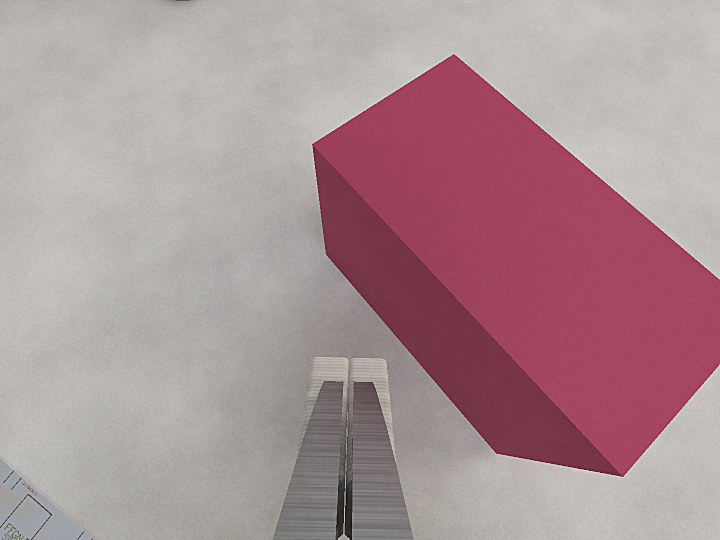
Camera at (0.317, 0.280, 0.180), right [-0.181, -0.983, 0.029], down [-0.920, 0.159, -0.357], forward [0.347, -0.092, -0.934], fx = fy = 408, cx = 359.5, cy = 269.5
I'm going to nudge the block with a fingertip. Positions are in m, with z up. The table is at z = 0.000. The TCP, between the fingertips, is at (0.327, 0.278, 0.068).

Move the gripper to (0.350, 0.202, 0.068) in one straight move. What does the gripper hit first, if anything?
The block
